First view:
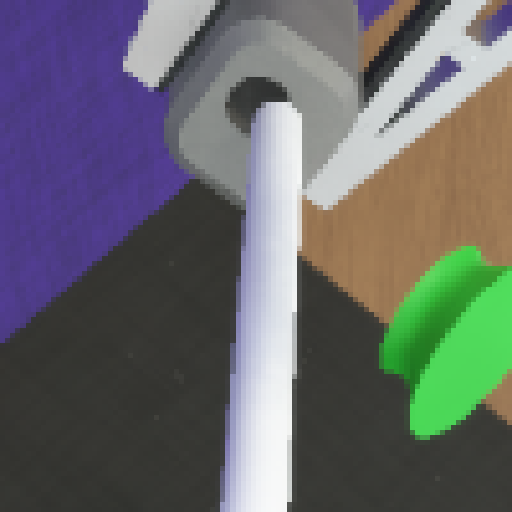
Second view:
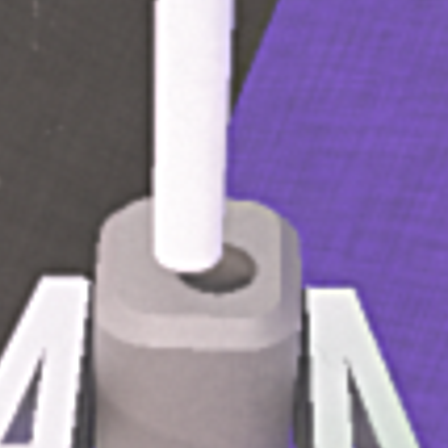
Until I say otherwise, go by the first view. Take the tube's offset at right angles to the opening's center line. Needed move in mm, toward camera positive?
1.2 mm
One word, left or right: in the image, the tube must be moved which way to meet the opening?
left
